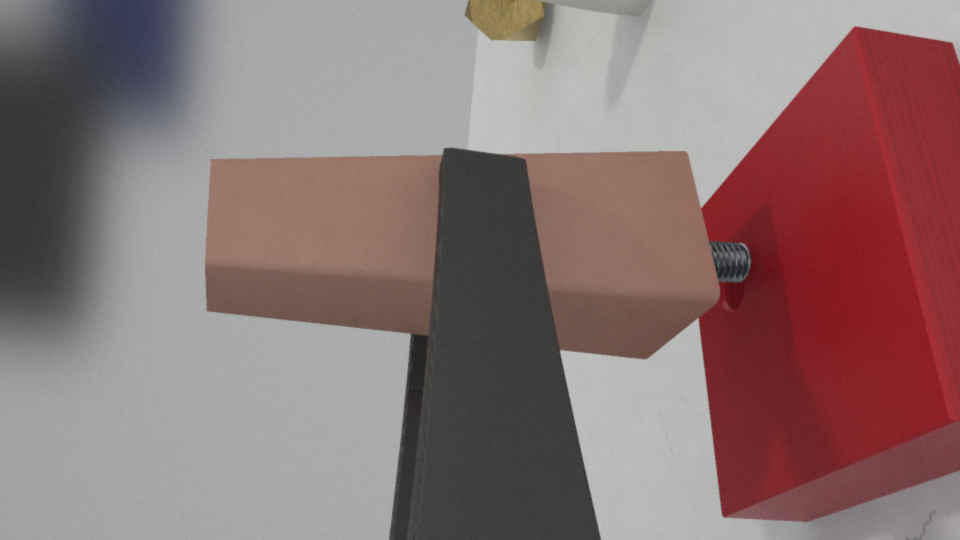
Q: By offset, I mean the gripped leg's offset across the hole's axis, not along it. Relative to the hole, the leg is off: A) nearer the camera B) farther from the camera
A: A

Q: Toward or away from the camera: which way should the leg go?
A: Away from the camera

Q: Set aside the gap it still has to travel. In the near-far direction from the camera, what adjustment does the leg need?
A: Move it farther from the camera.

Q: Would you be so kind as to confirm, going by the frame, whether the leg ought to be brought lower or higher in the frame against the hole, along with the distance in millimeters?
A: Lower, 4.9 mm

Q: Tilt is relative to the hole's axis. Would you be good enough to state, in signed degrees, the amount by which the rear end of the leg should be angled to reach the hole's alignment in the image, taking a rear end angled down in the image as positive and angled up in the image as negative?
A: -3°

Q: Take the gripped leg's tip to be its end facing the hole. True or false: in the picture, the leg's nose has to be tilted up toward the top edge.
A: False

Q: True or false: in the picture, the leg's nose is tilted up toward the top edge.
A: True

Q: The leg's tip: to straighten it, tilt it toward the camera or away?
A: Toward, by 6°.

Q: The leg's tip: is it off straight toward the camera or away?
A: Away, by 6°.
